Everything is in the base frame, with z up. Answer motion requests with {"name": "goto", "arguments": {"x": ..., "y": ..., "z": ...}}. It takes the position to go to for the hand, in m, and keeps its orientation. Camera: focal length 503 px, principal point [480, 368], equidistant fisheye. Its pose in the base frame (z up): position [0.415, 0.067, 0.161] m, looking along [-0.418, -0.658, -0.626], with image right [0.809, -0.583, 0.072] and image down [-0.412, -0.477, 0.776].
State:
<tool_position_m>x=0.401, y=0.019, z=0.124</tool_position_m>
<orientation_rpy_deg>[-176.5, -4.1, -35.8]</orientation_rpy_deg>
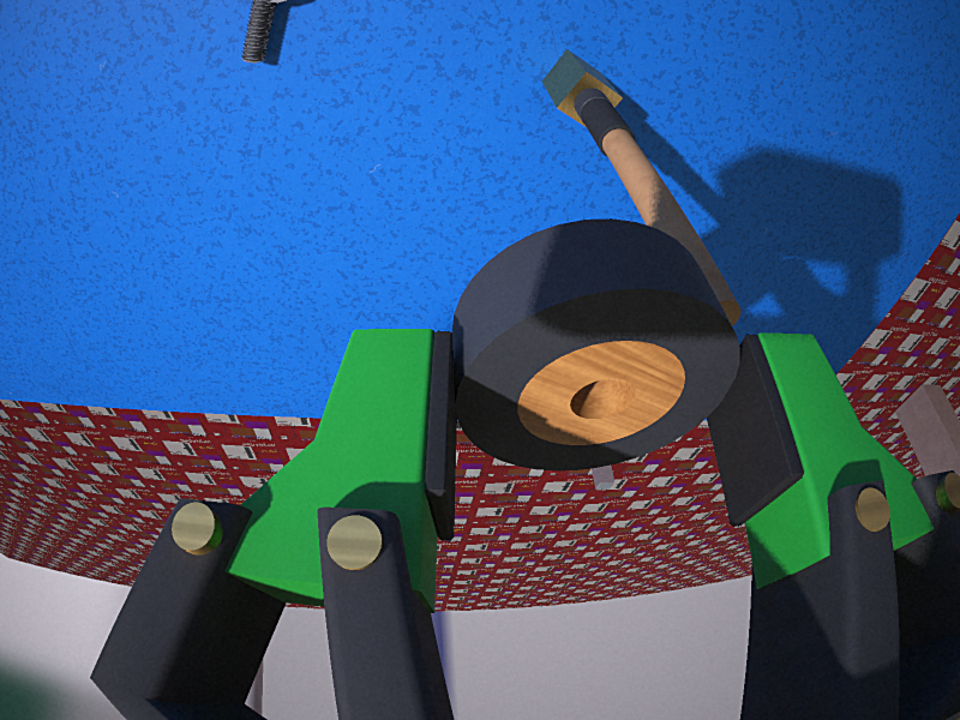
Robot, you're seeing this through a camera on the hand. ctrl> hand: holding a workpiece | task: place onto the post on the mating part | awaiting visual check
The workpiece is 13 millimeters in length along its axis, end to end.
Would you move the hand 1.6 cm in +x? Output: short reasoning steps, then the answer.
Now at x=0.401, y=0.019, z=0.124
Move by x=0.016, y=0.000, z=0.000
x: 0.401 + 0.016 = 0.417
y: 0.019 + 0.000 = 0.019
z: 0.124 + 0.000 = 0.124
Final answer: {"name": "goto", "arguments": {"x": 0.417, "y": 0.019, "z": 0.124}}
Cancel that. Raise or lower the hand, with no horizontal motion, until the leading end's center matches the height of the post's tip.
{"name": "goto", "arguments": {"x": 0.401, "y": 0.019, "z": 0.120}}
